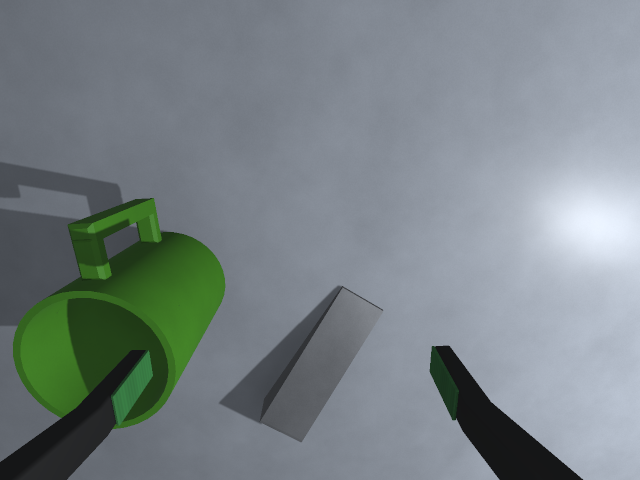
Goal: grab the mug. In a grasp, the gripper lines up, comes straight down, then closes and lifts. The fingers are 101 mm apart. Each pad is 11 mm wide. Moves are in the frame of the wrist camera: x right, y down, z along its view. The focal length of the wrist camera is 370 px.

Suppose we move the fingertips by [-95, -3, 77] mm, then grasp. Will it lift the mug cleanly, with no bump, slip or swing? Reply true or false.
true

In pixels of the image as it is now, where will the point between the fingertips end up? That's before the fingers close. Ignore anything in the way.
[135, 310]
